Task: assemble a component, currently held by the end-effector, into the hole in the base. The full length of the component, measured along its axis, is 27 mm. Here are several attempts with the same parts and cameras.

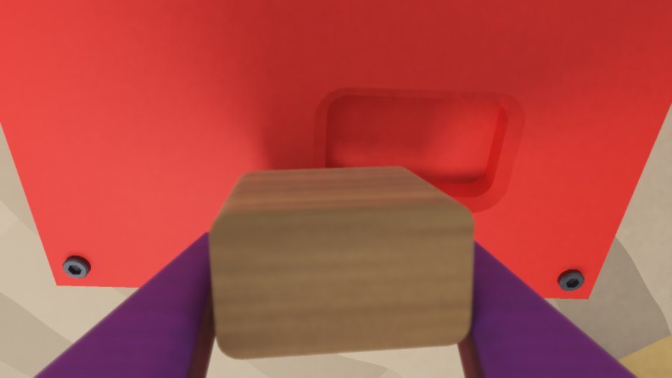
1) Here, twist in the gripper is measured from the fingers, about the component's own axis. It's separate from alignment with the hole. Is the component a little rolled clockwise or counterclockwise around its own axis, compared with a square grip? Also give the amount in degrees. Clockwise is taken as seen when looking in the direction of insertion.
Counterclockwise, 1°

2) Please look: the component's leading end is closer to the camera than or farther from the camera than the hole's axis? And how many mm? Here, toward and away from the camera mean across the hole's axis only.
Farther, 5.0 mm

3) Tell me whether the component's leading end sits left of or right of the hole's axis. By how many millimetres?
Left, 15.9 mm

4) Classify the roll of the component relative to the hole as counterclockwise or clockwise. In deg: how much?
Counterclockwise, 2°

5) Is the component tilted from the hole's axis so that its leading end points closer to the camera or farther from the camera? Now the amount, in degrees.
Farther, 19°
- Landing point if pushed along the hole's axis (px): [326, 192]
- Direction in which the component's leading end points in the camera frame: [-0.09, -0.20, 0.98]
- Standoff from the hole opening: 8.1 mm

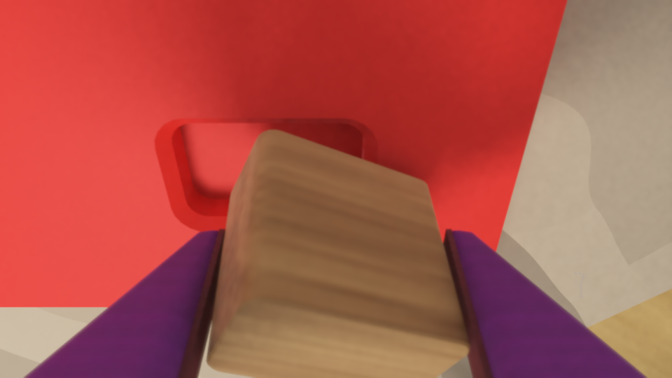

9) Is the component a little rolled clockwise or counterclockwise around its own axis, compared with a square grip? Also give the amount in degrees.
Clockwise, 26°

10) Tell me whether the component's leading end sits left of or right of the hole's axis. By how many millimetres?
Right, 9.6 mm

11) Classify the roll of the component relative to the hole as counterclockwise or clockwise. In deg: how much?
Clockwise, 26°

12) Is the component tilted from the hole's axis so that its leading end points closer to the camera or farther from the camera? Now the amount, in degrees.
Closer, 6°
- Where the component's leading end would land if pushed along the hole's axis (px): [330, 181]
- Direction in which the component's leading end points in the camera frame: [-0.05, -0.70, 0.71]
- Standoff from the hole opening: 2.9 mm

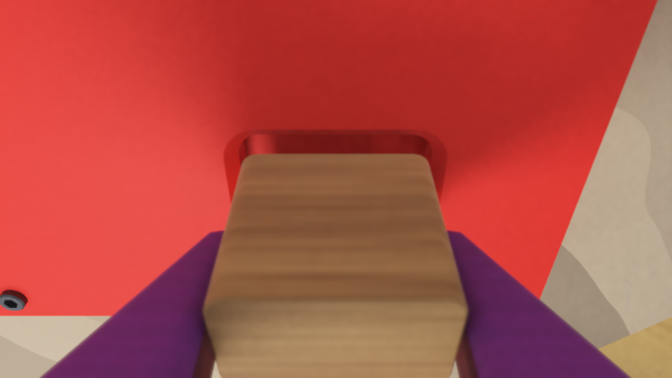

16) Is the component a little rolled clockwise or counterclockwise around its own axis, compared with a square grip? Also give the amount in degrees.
0°

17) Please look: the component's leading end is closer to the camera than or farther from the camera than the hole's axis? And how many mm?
0.0 mm

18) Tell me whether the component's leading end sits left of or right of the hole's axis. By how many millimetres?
0.0 mm

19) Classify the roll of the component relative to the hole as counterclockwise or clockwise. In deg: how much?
0°

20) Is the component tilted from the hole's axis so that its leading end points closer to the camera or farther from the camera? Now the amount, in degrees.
0°
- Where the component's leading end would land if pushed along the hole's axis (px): [335, 190]
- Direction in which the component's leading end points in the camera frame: [0.00, -0.61, 0.79]
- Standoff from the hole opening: 1.6 mm

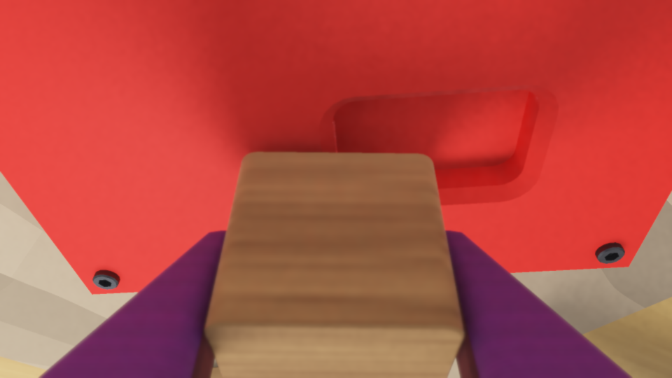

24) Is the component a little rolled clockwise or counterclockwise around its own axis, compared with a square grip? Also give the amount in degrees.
0°

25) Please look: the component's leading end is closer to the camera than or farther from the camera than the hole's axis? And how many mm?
Farther, 2.5 mm

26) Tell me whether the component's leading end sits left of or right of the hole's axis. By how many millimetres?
Left, 15.5 mm

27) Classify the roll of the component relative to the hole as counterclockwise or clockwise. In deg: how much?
Clockwise, 4°

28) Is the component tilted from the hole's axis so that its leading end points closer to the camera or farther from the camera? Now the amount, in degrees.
Closer, 2°
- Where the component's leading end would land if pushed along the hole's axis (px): [336, 179]
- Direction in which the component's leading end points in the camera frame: [0.02, -0.72, 0.69]
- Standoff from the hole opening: 2.8 mm

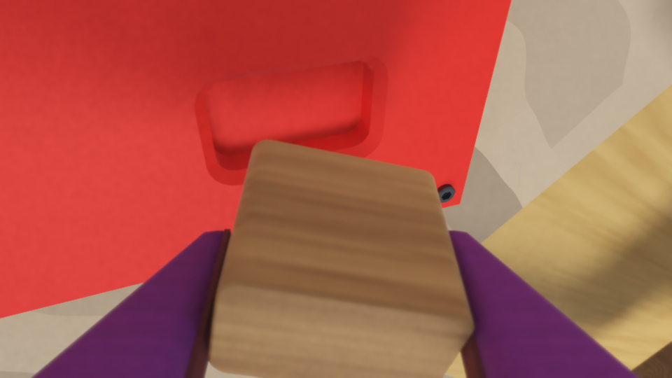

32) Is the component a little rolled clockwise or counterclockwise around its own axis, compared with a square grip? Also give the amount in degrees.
Clockwise, 13°

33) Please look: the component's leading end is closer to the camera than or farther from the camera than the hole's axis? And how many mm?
Farther, 3.0 mm

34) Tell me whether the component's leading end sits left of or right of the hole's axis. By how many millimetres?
Right, 0.1 mm

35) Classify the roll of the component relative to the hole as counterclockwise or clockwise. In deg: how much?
Clockwise, 13°

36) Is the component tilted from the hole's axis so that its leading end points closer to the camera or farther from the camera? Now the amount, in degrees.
Farther, 11°
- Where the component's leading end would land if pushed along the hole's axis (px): [304, 135]
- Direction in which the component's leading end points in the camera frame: [0.00, -0.61, 0.79]
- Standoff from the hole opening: 17.6 mm

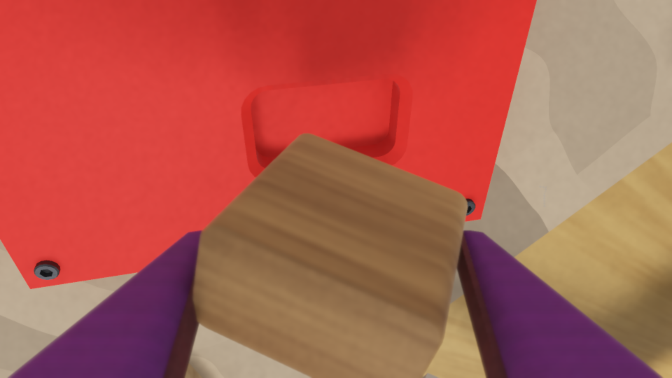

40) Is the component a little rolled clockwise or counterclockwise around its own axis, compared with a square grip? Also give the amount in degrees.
Clockwise, 15°

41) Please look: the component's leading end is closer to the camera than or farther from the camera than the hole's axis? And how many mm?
Closer, 1.9 mm

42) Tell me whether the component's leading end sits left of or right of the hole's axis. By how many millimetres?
Right, 1.3 mm

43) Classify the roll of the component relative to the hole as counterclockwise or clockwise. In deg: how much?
Clockwise, 15°

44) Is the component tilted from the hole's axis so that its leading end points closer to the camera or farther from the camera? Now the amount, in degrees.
Farther, 20°
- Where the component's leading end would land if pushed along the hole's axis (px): [332, 121]
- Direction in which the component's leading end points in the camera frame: [0.31, -0.47, 0.83]
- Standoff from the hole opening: 26.4 mm
